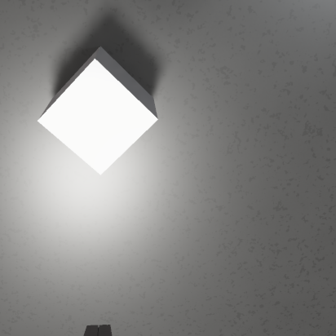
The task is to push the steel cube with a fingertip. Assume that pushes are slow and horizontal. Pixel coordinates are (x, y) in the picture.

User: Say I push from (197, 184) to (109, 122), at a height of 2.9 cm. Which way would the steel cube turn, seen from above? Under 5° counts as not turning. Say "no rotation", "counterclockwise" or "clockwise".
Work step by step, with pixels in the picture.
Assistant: In the picture, it goes mostly left.
The center of mass is at (100, 108). Projected to the push's height, it's at (99, 114).
The push's line passes through the center of mass.
Pushing left, through the center of mass, slides it with almost no turn.
Answer: no rotation
